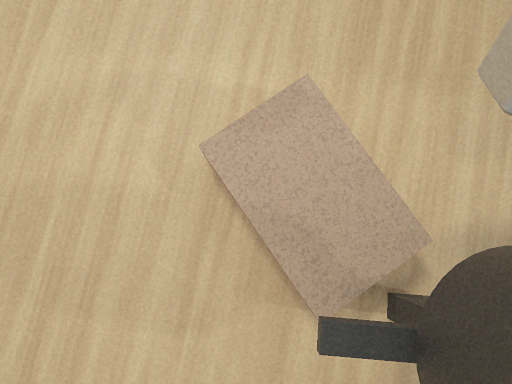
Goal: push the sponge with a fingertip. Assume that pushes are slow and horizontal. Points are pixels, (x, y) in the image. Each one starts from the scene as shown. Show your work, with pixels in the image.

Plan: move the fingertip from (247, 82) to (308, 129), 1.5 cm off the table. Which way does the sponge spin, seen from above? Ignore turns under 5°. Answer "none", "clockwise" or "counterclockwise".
Center of mass: (309, 195)
Looking along the push, its line passes 2.8 cm left of the center of mass.
Pushing on the left turns it clockwise.
Answer: clockwise

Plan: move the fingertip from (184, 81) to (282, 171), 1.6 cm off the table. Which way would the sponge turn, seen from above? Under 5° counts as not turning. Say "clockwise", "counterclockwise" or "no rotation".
Center of mass: (309, 195)
The line of the push goes through the center of mass.
That leaves almost no lever to turn it.
Answer: no rotation

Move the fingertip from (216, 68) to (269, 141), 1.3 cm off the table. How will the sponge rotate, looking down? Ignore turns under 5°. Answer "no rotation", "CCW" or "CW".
Center of mass: (309, 195)
The line of the push goes through the center of mass.
That leaves almost no lever to turn it.
Answer: no rotation
